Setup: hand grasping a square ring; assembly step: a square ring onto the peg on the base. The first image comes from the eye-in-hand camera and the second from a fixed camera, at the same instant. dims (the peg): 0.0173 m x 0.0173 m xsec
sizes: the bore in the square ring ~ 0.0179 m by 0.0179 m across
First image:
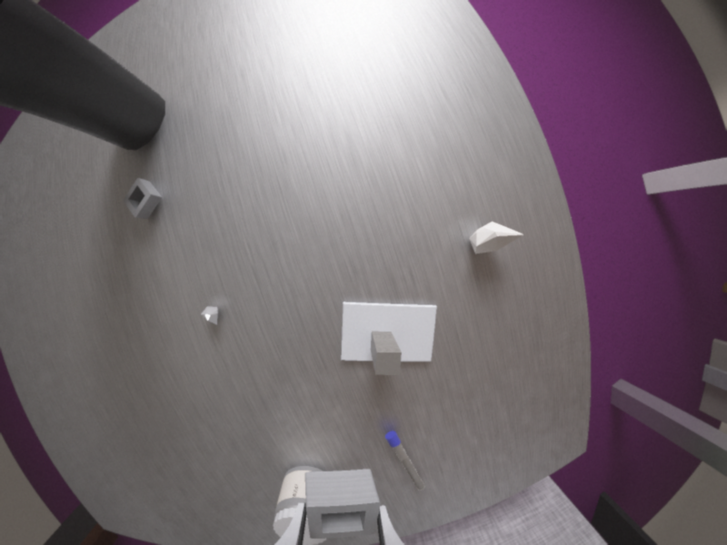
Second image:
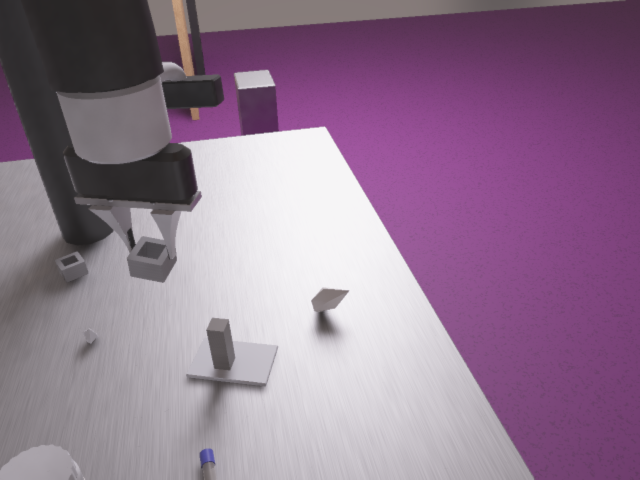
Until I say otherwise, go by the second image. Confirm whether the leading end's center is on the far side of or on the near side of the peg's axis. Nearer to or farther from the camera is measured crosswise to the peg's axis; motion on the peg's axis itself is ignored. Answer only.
Near side

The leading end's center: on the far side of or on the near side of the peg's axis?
Near side

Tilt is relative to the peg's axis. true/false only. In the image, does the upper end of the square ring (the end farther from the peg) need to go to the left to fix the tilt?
true

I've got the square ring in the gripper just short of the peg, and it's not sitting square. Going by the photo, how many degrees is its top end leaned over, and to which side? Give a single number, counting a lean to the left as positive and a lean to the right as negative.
-4.3°

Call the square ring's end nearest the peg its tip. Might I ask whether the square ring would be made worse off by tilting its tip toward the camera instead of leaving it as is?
No

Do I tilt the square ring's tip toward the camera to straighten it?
Yes.
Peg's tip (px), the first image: (388, 363)
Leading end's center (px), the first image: (337, 489)
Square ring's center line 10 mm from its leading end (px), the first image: (340, 505)
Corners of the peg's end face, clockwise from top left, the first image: (376, 352), (401, 352), (399, 374), (375, 374)
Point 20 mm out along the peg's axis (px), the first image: (392, 375)
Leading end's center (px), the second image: (154, 268)
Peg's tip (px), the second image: (217, 324)
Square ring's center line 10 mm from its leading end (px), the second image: (152, 259)
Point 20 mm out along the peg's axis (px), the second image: (214, 308)
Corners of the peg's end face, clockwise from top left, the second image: (212, 317), (228, 319), (223, 331), (206, 329)
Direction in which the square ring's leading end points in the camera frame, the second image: [-0.09, 0.76, 0.65]
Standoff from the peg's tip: 89 mm
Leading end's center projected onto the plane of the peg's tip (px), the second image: (173, 344)
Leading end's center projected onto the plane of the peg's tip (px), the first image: (341, 400)

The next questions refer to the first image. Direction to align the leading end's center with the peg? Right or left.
Right

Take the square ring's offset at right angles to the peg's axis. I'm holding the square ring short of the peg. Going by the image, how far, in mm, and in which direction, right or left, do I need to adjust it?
36 mm, right

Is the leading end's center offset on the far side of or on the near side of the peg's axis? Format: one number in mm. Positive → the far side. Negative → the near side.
26

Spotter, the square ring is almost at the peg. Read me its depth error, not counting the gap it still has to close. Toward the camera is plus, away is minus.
-26 mm
